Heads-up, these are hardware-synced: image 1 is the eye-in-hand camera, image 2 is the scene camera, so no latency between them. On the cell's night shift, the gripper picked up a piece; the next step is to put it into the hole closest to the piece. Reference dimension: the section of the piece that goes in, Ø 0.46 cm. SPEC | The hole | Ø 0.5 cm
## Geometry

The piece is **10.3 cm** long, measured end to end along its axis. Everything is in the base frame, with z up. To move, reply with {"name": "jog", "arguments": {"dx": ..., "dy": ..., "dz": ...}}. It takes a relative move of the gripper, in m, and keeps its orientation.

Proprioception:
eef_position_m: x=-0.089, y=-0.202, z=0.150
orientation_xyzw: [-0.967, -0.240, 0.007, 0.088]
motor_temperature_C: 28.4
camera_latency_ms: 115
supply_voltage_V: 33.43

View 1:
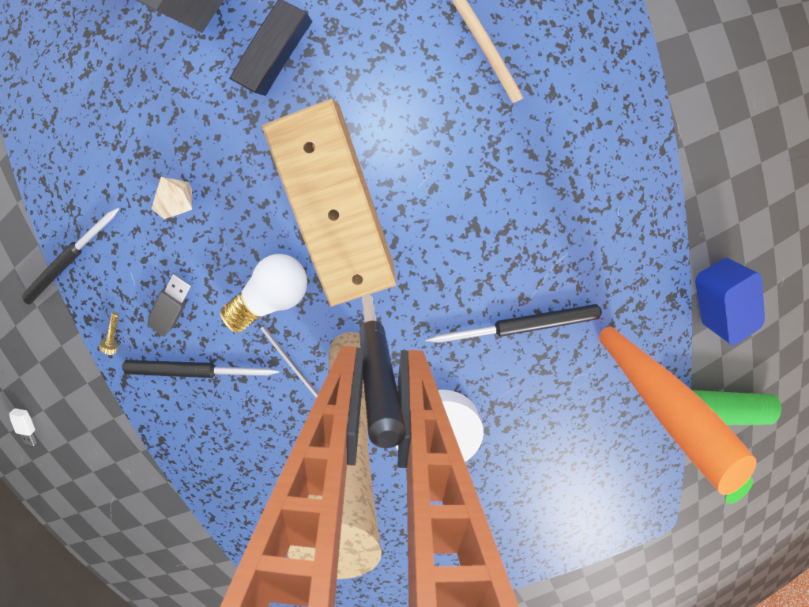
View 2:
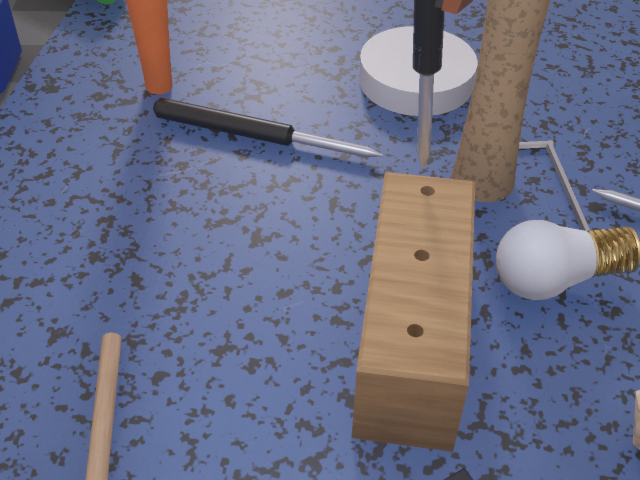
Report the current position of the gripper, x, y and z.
x=-0.089, y=-0.202, z=0.150
